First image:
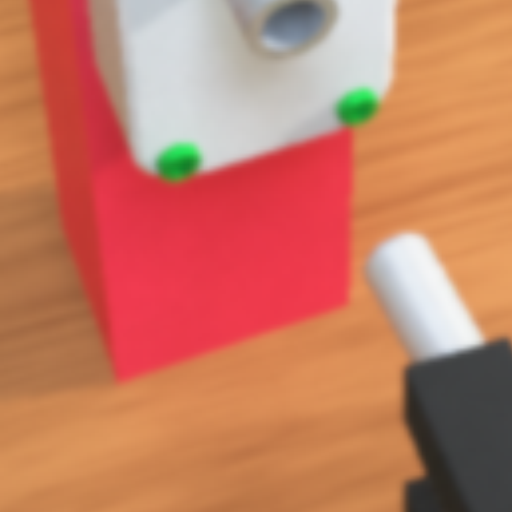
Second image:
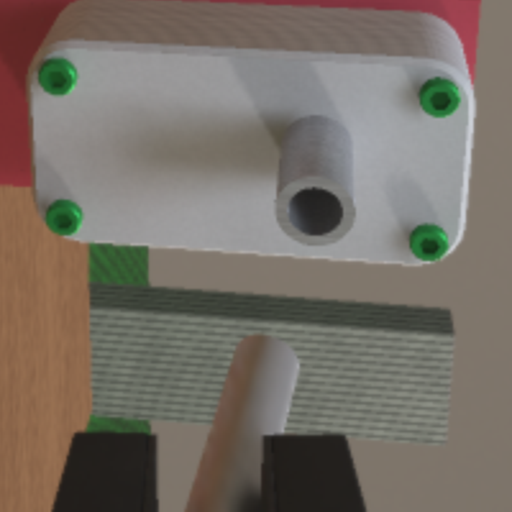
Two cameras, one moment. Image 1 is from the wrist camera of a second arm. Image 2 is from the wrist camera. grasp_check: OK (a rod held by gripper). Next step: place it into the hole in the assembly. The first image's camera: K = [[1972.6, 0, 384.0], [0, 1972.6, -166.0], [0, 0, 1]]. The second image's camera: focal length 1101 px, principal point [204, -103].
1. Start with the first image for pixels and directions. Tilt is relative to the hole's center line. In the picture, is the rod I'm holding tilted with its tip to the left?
Yes
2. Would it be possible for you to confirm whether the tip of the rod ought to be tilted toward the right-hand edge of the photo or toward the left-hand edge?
It ought to be tilted toward the right-hand edge.
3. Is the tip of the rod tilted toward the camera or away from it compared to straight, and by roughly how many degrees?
Toward the camera, 10°
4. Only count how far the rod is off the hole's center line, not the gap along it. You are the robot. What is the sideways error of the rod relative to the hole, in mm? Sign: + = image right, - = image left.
-1 mm
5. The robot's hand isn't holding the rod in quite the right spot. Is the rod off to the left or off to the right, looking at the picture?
It's off to the left.
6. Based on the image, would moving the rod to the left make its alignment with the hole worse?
Yes
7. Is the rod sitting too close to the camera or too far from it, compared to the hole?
Too far
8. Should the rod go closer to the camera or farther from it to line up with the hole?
Closer
